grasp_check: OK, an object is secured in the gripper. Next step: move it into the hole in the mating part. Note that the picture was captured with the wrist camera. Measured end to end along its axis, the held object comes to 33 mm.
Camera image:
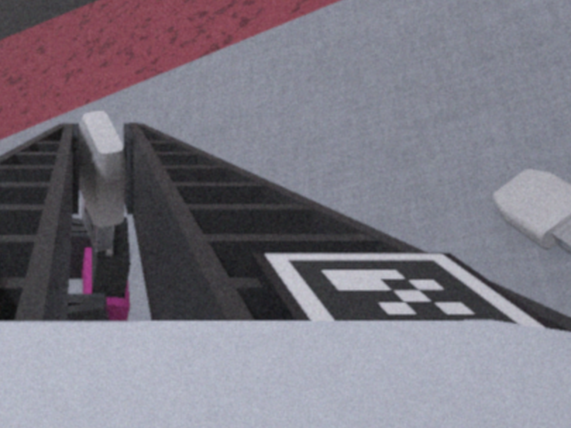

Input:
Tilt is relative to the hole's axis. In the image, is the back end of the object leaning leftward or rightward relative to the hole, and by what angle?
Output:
Leftward, 3°
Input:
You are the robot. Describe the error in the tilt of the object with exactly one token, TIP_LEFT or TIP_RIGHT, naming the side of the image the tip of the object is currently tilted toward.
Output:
TIP_RIGHT
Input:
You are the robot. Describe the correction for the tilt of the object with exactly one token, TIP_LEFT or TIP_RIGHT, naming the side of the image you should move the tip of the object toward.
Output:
TIP_LEFT
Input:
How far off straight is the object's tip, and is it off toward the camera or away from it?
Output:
3°, away from the camera
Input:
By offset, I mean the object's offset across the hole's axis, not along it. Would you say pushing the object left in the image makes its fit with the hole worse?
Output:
Yes
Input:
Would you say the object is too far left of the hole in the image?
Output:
Yes
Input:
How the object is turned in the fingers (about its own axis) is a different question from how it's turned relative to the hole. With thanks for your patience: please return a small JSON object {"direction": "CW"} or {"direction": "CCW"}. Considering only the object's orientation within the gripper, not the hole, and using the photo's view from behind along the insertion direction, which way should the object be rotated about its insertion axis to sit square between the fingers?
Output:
{"direction": "CW"}
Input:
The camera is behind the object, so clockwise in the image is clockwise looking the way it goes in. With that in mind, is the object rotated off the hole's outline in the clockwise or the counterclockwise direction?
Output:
It's rotated off in the counterclockwise direction.
